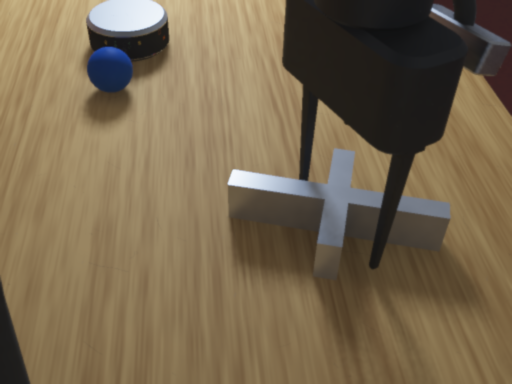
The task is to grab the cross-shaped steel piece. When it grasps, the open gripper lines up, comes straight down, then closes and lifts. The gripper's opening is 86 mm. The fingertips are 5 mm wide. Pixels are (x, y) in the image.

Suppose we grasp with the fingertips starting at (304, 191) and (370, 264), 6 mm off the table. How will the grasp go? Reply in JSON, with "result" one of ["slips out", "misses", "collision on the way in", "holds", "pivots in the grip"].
{"result": "holds"}
